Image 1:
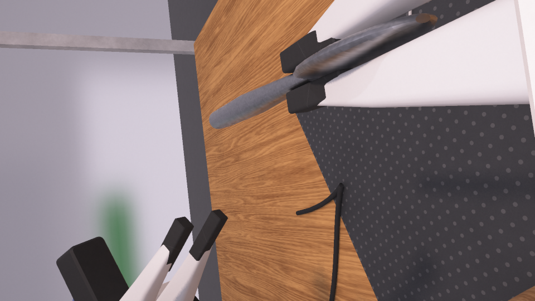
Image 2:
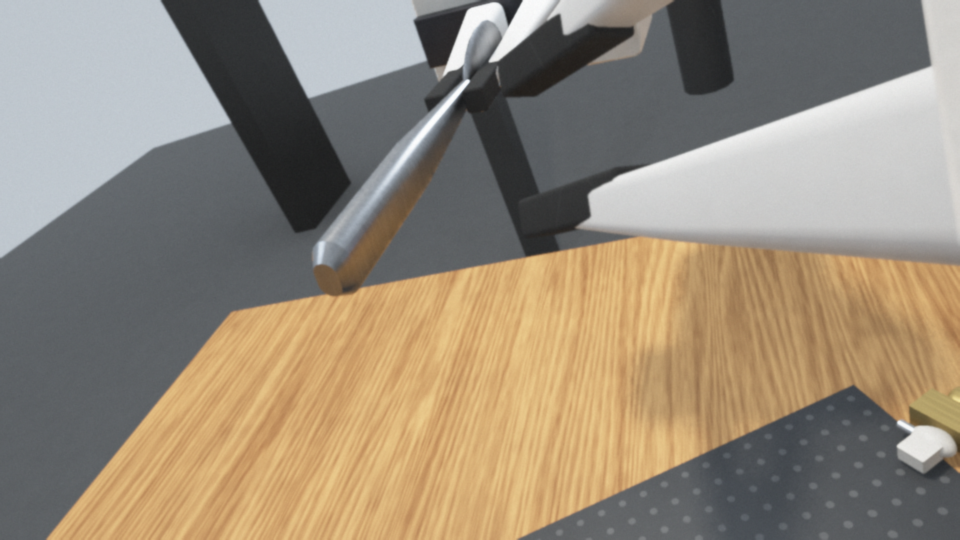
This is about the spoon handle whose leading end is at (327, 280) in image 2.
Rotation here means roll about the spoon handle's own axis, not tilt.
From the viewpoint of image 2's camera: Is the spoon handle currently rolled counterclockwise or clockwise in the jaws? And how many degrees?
8 deg clockwise
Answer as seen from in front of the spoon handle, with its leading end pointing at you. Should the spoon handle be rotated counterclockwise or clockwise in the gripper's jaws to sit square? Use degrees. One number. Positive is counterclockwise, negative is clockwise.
+8
